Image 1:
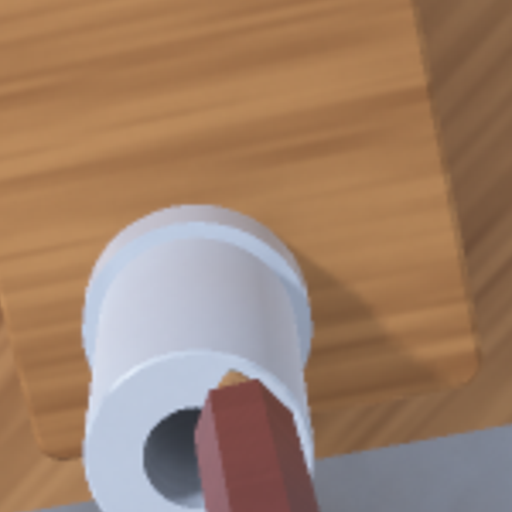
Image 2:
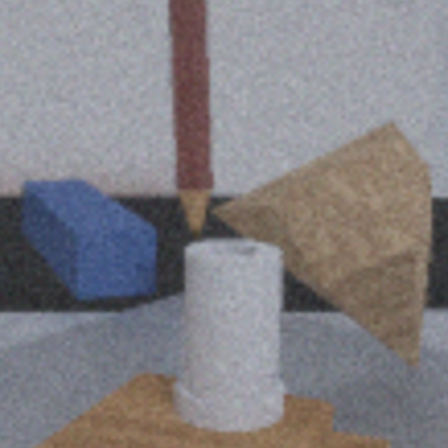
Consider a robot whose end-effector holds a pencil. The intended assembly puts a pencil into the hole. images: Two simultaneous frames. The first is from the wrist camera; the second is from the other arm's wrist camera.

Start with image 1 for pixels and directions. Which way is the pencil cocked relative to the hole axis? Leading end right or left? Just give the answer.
left

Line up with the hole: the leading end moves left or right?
left

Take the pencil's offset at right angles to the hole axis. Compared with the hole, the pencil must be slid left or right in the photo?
Left

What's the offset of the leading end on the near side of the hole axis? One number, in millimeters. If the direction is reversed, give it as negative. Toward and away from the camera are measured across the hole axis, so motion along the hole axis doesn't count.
12

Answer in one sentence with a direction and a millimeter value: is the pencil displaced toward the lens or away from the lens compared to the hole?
It is displaced 12 mm toward the lens.
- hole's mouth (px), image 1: (198, 458)
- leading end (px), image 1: (232, 372)
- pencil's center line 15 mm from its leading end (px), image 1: (245, 434)
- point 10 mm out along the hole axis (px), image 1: (199, 501)
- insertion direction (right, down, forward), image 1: [0.06, -0.29, 0.96]
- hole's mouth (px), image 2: (233, 250)
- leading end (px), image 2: (196, 239)
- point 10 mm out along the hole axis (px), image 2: (234, 211)
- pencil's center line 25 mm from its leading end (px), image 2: (192, 136)
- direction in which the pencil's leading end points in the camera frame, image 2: [0.04, 0.98, 0.21]
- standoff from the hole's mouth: 4 mm
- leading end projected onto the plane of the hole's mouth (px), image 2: (195, 256)
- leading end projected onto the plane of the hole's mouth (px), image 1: (231, 355)
